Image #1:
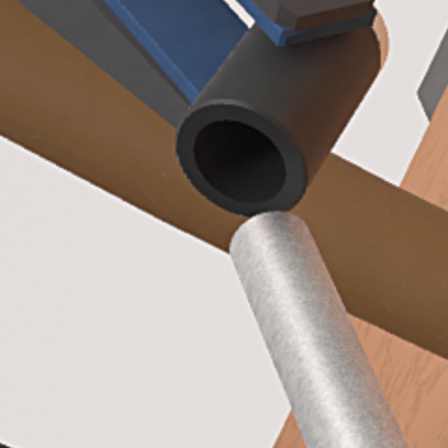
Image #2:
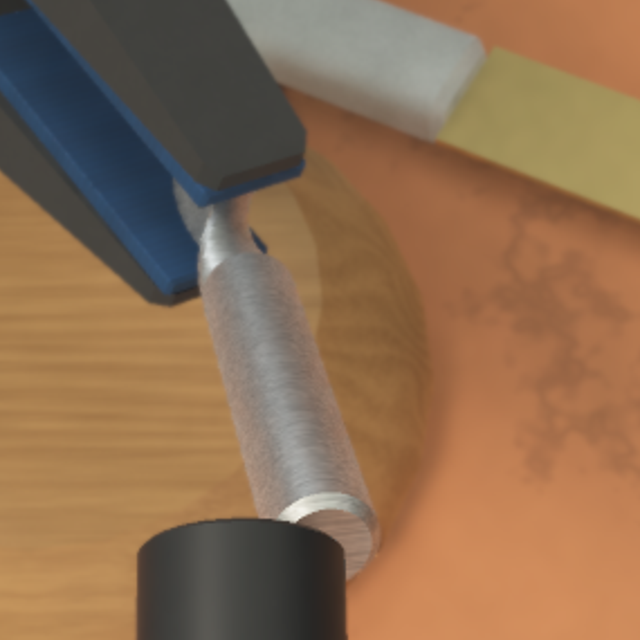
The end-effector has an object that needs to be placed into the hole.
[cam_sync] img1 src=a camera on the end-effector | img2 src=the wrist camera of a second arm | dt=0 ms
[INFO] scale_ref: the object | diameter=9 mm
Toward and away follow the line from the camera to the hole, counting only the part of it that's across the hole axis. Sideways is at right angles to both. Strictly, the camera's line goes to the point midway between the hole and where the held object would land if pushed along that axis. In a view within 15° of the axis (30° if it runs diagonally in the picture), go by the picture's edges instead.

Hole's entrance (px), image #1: [239, 162]
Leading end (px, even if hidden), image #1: [267, 239]
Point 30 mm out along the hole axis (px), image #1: [119, 337]
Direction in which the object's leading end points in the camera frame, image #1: [-0.35, -0.66, 0.67]
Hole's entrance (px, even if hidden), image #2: [241, 551]
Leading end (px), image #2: [326, 547]
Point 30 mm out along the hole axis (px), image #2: [238, 196]
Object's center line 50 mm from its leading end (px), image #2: [238, 259]
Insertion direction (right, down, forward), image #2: [0.02, 0.92, -0.38]
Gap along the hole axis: 2.2 mm
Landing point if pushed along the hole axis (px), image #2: [326, 574]
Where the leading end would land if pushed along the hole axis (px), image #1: [275, 227]
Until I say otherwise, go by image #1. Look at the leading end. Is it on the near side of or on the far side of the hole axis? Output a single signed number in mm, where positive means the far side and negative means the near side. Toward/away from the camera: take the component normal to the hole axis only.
5.2
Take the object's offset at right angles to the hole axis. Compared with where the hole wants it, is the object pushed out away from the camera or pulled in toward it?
Pushed out
